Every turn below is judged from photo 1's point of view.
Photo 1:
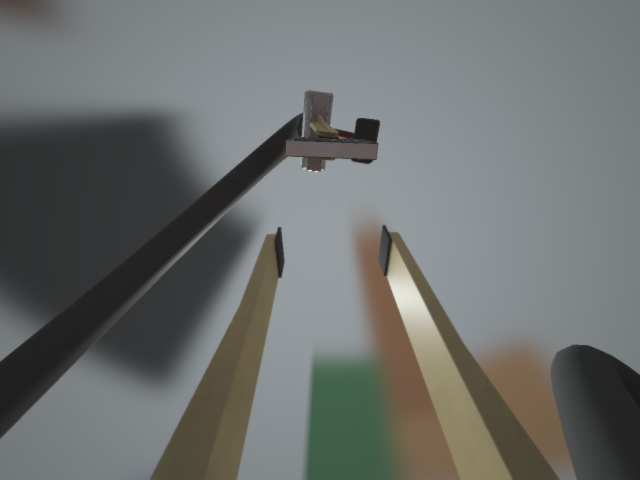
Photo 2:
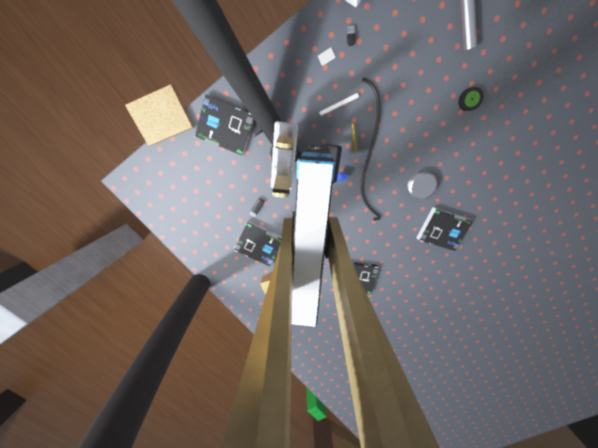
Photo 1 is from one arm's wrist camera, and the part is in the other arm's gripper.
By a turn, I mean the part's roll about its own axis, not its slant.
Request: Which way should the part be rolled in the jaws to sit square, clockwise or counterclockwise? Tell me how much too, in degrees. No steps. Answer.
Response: Clockwise, 4°
